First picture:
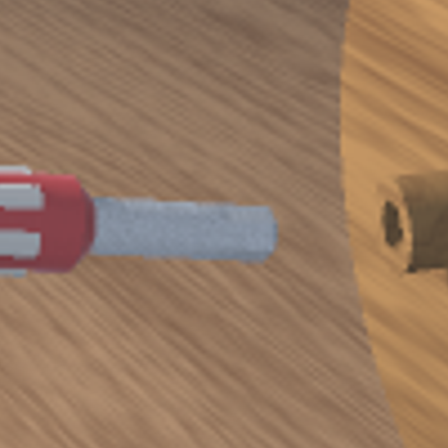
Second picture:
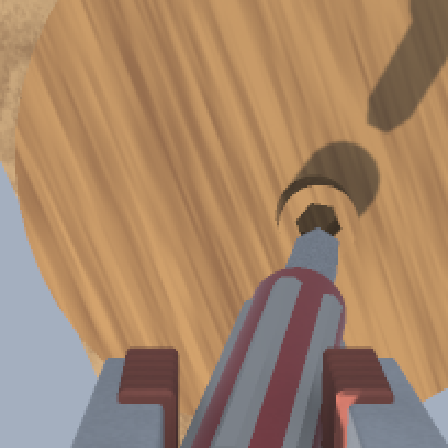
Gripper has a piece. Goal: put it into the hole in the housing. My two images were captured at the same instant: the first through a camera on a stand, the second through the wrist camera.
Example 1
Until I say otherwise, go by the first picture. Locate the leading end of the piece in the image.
(269, 234)
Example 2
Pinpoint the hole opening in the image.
(392, 226)
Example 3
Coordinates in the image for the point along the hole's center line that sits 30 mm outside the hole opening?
(218, 252)
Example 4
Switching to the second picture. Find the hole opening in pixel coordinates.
(318, 224)
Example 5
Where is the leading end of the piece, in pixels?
(317, 250)
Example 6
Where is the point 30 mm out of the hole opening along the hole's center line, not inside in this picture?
(334, 260)
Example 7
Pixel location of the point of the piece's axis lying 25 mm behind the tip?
(303, 295)
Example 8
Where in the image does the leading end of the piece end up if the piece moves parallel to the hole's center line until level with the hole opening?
(308, 225)
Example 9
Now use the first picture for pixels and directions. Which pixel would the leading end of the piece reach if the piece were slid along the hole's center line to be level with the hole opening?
(393, 215)
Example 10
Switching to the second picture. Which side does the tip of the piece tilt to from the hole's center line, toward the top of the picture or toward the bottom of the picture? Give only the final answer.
up
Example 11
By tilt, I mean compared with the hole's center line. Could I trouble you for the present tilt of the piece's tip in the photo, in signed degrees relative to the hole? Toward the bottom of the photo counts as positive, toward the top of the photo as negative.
-4°
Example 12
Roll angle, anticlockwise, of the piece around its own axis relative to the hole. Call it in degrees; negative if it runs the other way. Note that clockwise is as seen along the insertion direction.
-21
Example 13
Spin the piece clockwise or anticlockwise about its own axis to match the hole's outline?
anticlockwise
